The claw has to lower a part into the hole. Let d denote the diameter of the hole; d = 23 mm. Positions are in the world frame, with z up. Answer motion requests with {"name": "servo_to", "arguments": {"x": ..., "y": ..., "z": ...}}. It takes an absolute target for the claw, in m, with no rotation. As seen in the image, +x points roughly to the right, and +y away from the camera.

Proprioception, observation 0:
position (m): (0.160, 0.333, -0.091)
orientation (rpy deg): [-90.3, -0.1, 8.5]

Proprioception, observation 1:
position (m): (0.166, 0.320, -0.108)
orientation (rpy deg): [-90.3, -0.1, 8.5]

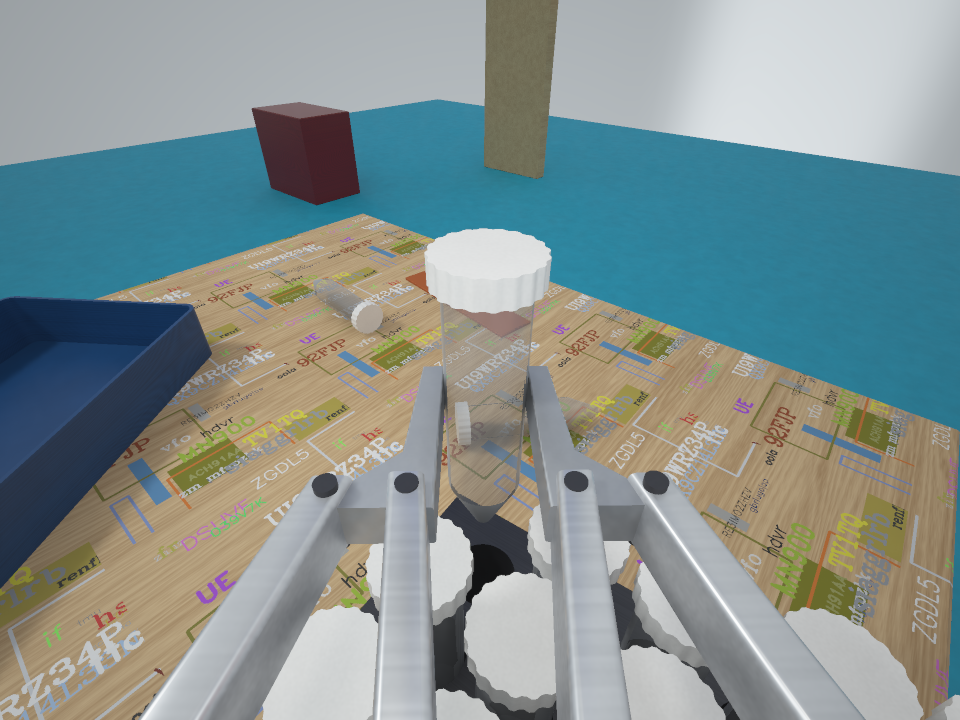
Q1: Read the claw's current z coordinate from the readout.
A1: -0.108
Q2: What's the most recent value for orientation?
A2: [-90.3, -0.1, 8.5]
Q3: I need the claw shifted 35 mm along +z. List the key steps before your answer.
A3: Now at (0.166, 0.320, -0.108)
Move by (0.000, 0.000, 0.035)
x: 0.166 + 0.000 = 0.166
y: 0.320 + 0.000 = 0.320
z: -0.108 + 0.035 = -0.073
Answer: {"name": "servo_to", "arguments": {"x": 0.166, "y": 0.320, "z": -0.073}}
